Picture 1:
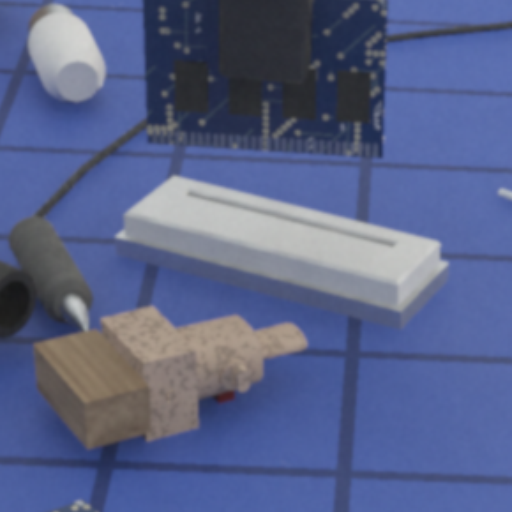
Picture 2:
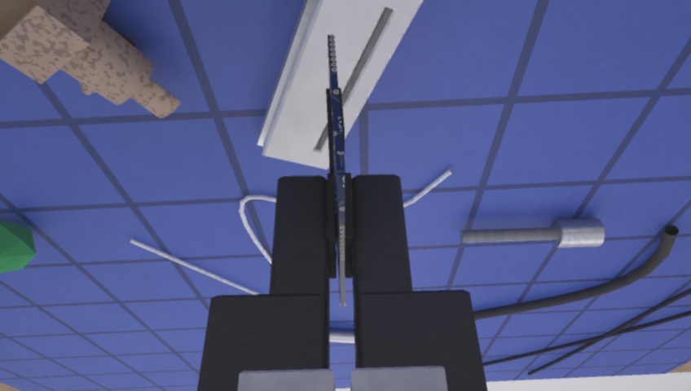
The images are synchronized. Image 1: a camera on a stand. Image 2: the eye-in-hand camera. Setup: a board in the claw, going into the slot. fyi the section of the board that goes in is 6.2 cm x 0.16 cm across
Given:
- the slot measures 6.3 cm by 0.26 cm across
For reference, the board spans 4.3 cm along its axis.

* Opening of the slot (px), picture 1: [288, 217]
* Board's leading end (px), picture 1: [265, 150]
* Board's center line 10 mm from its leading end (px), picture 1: [265, 114]
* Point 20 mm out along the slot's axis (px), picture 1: [288, 149]
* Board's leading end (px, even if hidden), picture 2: [333, 126]
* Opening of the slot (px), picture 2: [347, 91]
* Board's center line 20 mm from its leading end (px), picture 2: [337, 181]
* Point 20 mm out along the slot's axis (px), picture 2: [349, 136]
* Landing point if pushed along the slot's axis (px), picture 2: [332, 77]
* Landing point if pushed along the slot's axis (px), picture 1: [265, 224]
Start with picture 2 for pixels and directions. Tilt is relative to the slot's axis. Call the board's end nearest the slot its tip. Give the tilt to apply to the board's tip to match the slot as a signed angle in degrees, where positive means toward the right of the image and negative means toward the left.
+2°
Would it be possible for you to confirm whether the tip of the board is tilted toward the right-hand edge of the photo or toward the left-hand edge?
It is tilted toward the left-hand edge.
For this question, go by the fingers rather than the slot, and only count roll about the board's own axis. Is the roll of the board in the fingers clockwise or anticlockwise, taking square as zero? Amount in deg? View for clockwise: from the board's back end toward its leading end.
0 degrees
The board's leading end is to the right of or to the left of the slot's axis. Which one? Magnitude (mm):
5 mm left
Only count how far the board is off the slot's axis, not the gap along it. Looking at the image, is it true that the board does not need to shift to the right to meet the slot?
No
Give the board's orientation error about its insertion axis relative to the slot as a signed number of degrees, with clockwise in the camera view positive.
-21°
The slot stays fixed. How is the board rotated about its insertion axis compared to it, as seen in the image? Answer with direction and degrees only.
counterclockwise 21 degrees
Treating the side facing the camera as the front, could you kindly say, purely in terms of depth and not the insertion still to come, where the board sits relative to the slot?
In front of it
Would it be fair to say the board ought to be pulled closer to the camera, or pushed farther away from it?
pushed
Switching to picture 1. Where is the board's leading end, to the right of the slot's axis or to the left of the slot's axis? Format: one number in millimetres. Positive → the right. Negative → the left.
-6
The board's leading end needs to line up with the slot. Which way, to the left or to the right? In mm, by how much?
6 mm right
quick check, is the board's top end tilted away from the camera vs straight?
yes
